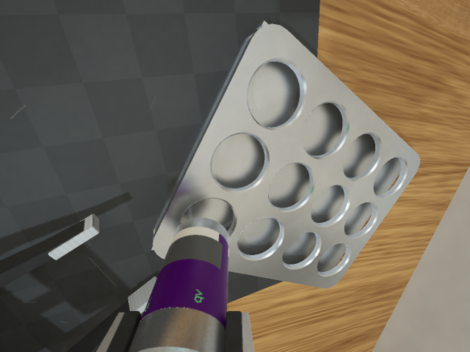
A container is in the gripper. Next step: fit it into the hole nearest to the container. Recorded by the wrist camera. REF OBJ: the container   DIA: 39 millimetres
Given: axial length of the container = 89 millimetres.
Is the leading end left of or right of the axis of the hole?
Left
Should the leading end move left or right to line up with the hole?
Right
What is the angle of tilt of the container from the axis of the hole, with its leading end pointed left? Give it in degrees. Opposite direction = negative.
-19
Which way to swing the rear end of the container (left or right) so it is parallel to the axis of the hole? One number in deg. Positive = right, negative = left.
19
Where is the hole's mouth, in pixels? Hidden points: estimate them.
(208, 224)
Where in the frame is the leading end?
(202, 237)
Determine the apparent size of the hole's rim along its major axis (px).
57 px
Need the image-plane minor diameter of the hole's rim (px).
46 px
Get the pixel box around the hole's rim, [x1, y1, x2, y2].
[179, 199, 235, 247]
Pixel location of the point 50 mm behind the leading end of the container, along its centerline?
(187, 308)
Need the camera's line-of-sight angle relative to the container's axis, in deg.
43°
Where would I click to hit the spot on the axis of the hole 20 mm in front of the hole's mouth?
(214, 240)
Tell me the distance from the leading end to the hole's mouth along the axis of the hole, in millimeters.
13.6 mm
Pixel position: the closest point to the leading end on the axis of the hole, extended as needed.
(212, 234)
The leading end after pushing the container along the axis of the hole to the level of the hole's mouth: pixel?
(199, 226)
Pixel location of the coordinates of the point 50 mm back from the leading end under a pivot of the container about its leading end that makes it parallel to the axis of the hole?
(220, 298)
